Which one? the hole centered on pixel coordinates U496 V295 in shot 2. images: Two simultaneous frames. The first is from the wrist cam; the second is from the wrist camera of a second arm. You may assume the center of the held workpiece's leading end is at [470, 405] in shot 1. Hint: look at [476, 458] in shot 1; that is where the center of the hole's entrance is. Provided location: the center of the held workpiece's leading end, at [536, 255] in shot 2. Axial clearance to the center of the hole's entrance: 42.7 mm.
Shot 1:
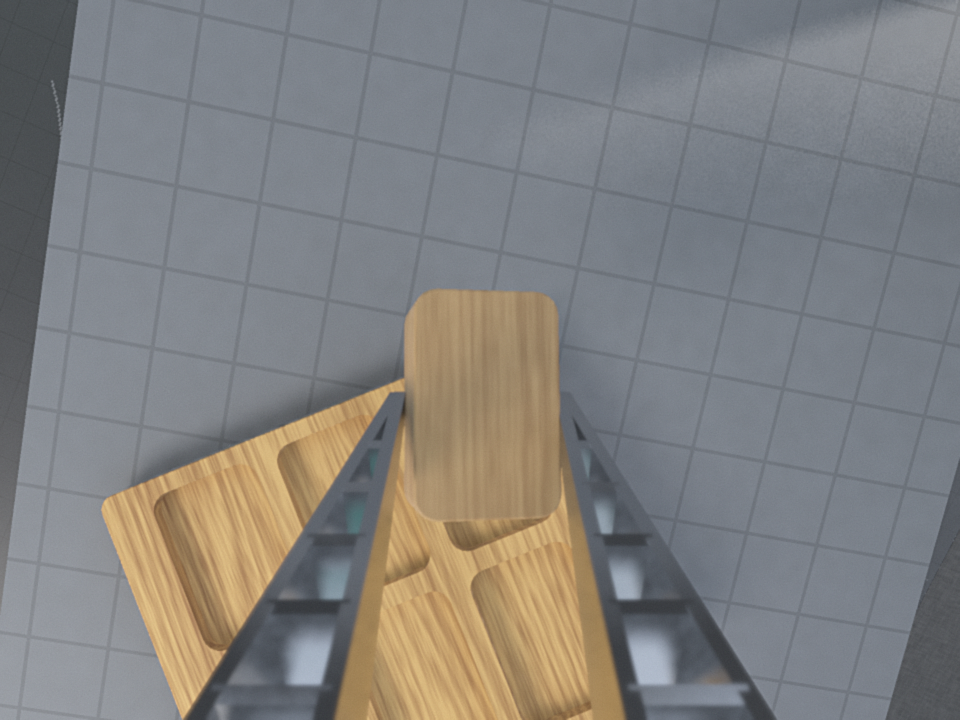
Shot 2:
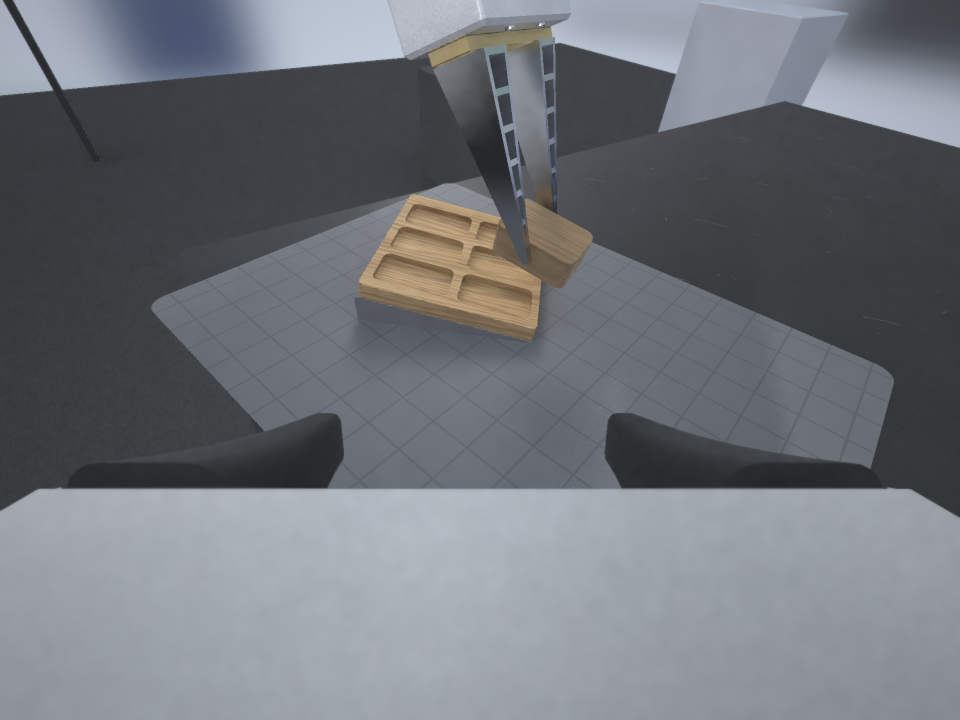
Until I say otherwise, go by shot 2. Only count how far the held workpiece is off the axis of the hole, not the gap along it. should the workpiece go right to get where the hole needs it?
no
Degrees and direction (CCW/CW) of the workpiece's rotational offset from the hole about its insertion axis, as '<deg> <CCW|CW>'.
22 CW
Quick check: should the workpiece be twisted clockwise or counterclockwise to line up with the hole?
counterclockwise
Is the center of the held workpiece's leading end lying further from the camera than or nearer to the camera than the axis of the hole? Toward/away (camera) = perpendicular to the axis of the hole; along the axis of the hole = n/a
Nearer
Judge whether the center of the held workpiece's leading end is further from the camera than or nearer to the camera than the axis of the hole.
Nearer
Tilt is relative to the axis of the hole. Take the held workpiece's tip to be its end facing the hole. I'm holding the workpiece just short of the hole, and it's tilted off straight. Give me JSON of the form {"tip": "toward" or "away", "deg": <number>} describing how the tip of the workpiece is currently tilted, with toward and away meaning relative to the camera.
{"tip": "away", "deg": 12}
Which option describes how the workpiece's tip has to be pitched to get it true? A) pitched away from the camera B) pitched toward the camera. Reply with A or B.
B
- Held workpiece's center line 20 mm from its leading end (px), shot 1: [487, 403]
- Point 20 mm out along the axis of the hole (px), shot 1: [476, 466]
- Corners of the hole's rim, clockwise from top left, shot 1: [394, 400], [496, 359], [559, 515], [456, 557]
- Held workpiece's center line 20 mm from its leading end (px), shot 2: [545, 231]
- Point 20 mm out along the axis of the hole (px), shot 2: [502, 272]
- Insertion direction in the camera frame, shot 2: [-0.19, 0.67, 0.72]
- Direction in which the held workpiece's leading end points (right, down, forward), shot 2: [-0.14, 0.51, 0.85]
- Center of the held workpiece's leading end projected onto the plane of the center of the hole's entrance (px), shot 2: [519, 306]
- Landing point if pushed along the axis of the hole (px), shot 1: [472, 399]
